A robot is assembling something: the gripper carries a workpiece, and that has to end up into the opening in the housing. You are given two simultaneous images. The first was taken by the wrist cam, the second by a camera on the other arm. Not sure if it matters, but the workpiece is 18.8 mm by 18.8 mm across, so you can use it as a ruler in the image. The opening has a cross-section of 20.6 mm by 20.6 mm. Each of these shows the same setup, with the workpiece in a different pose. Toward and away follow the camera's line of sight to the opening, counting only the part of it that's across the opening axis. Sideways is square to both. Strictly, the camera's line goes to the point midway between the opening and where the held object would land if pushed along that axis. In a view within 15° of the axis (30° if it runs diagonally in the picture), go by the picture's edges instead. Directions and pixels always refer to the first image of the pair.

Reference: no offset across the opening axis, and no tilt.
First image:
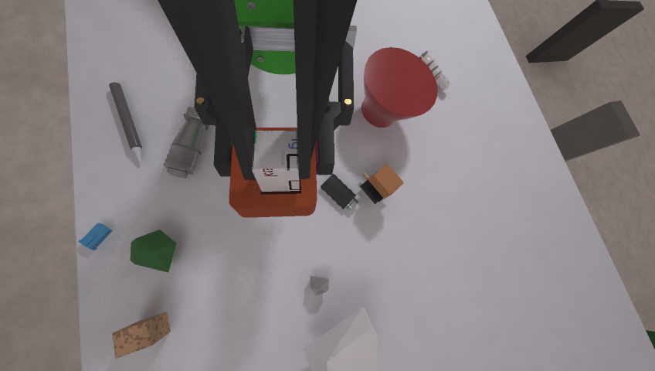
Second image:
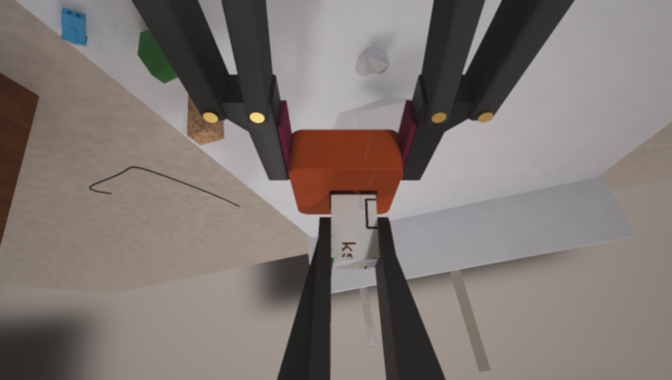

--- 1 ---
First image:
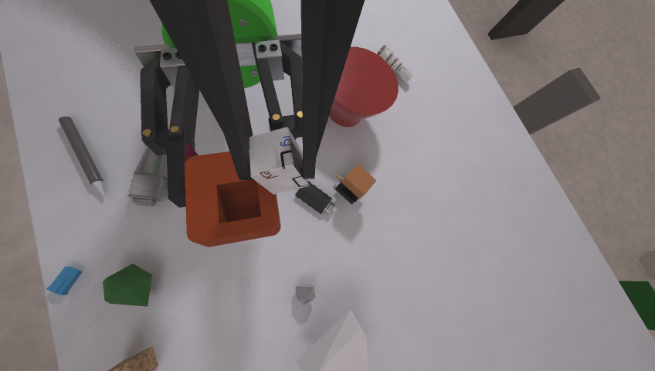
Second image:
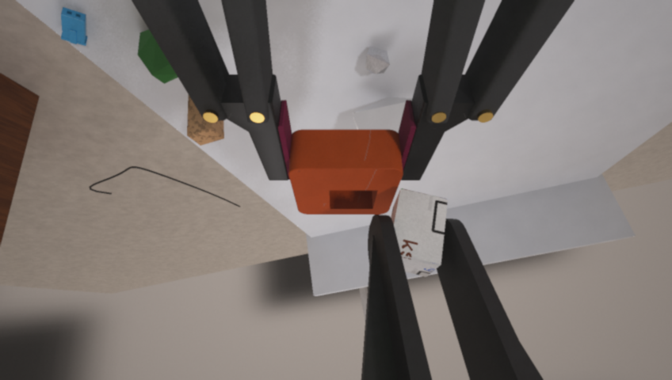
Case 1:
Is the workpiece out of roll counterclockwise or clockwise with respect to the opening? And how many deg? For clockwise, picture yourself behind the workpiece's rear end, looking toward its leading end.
0°
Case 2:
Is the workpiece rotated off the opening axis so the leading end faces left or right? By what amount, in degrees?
14° right
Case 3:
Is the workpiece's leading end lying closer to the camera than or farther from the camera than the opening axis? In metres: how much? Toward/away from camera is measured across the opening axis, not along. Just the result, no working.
0.0015 m farther

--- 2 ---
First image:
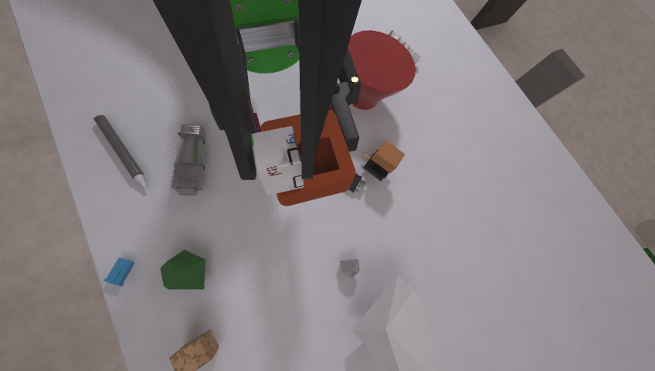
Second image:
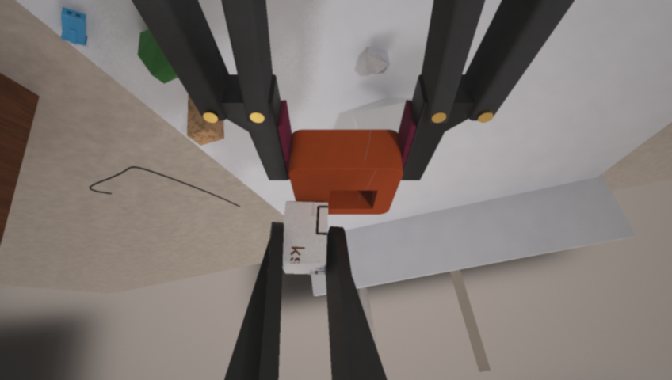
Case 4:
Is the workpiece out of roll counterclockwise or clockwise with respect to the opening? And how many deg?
1° clockwise
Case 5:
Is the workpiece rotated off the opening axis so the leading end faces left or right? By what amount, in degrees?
2° right
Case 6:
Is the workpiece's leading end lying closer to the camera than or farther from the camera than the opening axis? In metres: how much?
0.0112 m closer
